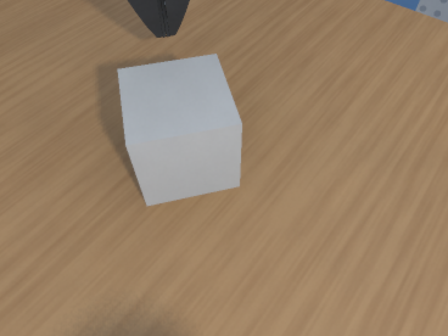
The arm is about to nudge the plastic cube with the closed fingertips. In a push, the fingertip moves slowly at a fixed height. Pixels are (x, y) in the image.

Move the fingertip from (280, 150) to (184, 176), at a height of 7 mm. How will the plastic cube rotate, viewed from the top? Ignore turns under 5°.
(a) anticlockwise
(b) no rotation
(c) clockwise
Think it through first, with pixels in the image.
In the image, it goes mostly left.
The center of mass is at (181, 130). Projected to the push's height, it's at (184, 152).
The push's line passes below the center of mass.
Pushing left, below the center of mass, turns it clockwise.
Answer: c
